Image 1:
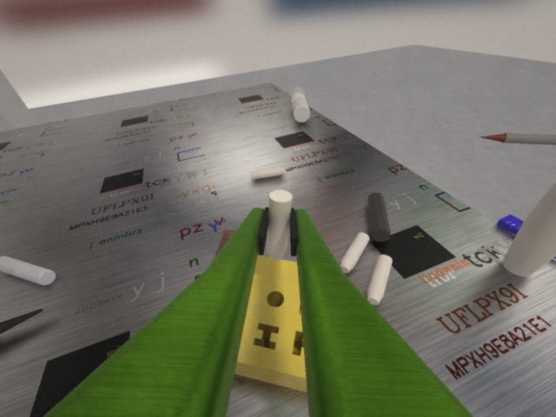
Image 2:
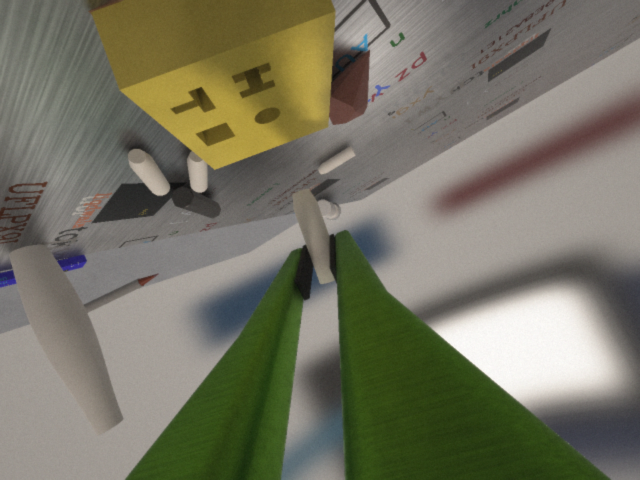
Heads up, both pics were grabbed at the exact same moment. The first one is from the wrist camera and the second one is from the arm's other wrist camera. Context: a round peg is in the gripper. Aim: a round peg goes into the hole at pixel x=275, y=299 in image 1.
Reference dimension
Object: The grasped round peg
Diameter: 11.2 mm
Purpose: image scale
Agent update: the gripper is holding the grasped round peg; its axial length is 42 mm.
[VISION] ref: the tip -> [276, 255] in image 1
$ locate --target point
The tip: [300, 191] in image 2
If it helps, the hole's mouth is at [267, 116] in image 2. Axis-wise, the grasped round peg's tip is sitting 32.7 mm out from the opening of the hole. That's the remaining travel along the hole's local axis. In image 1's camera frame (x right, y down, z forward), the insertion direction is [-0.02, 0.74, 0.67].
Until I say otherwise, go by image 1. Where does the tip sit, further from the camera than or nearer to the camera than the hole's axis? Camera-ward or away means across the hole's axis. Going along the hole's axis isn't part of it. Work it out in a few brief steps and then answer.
Image 1: tip at [276, 255], hole at [275, 299]
Image 2: tip at [300, 191], hole at [267, 116]
Let g be the gap along the axis, d the offset away from image 1's camera, and s the offset to the right in image 1
s ≈ 0.3 mm
In image 1 it looks 23.9 mm out along the axis: 0.49 g + 0.87 d = 23.9
In image 2 it looks 33.0 mm out along the axis: 0.88 g + 0.46 d + 0.1 s = 33.0
Solving: g = 32.7 mm, d = 9.0 mm
Final answer: further
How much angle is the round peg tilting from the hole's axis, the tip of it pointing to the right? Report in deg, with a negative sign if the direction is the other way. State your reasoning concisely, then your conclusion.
Tip at [276, 255]
30 mm back along its center line: [279, 215]
If it were straight, that would be at [276, 218]
The difference has a component of 2.7 px to the right
At about 1.96 px/mm, that's 2.7 / 1.96 = 1.4 mm
Its back end leans asin(1.4 / 30) = 3° that way, so its tip points to the left
Final answer: -3
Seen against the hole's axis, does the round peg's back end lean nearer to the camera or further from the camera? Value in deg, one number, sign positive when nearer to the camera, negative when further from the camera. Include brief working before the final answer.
Tip at [276, 255]
30 mm back along its center line: [279, 215]
If it were straight, that would be at [276, 218]
The difference has a component of 3.7 px further from the camera
At about 1.32 px/mm, that's 3.7 / 1.32 = 2.8 mm
Its back end leans asin(2.8 / 30) = 5° that way, so its tip points nearer to the camera
Final answer: -5
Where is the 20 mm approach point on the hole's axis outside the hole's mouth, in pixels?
[275, 281]
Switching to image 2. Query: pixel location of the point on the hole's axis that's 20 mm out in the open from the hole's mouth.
[284, 160]
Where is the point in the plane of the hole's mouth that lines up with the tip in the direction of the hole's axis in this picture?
[274, 124]
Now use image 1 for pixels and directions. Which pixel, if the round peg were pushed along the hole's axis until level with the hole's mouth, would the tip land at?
[275, 286]
